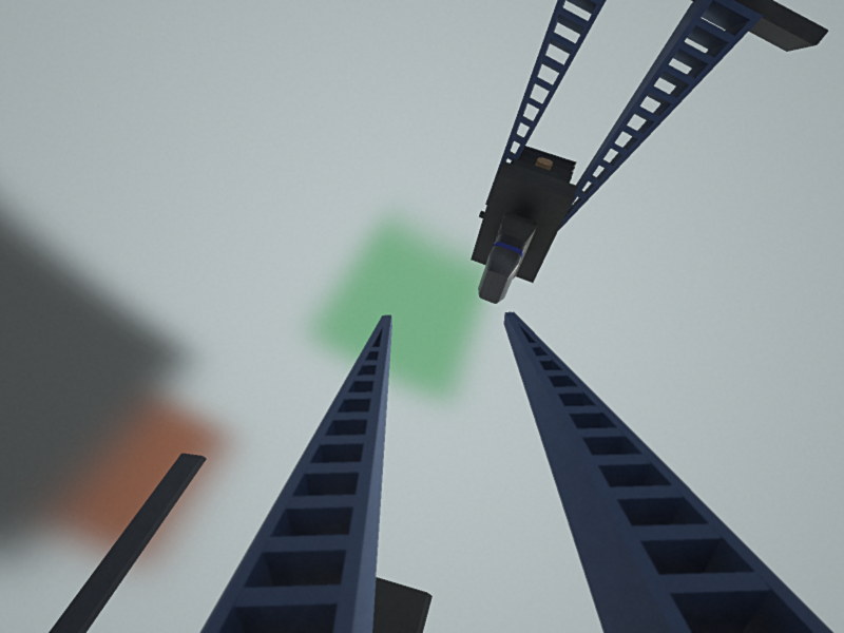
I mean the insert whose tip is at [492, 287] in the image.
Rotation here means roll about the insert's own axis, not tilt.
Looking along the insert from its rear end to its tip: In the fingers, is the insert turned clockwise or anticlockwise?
Clockwise
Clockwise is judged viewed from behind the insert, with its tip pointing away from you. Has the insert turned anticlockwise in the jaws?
No
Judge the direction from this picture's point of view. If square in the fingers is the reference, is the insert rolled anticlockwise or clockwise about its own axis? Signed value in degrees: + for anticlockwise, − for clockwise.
11
